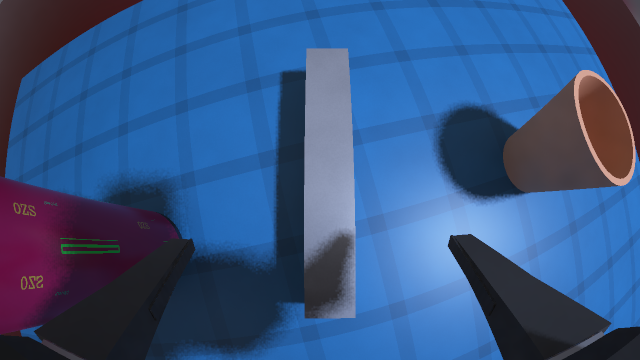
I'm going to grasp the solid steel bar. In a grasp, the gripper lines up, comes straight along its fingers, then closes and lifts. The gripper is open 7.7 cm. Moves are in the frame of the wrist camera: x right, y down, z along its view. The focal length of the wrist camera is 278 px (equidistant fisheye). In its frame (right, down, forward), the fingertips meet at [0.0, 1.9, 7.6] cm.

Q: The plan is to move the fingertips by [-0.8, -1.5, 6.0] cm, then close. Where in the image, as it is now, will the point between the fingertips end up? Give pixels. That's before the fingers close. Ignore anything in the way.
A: [304, 188]

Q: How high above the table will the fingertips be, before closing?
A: 2.3 cm

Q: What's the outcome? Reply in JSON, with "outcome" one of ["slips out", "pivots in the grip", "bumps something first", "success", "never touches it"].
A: {"outcome": "success"}

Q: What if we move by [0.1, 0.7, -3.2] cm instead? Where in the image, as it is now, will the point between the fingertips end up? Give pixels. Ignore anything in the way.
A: [325, 326]

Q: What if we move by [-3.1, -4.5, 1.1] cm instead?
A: [228, 101]

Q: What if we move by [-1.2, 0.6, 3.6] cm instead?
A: [291, 240]

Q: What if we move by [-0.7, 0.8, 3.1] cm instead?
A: [304, 248]

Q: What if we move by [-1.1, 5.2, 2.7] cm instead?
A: [294, 346]

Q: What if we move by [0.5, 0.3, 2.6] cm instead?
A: [334, 236]

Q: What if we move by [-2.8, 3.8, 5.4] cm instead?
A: [265, 292]
